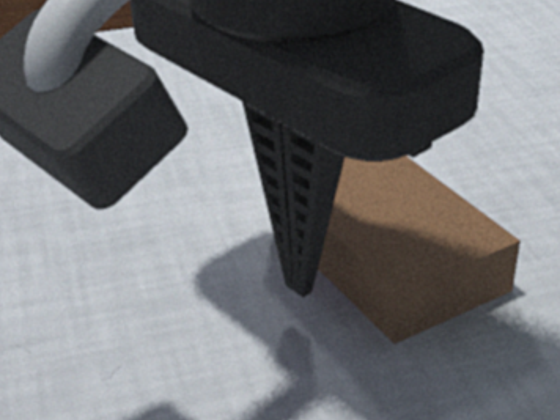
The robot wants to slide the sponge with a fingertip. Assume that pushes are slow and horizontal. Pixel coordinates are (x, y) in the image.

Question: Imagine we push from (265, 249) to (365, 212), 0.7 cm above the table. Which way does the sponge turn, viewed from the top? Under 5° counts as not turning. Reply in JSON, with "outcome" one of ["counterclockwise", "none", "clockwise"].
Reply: {"outcome": "clockwise"}
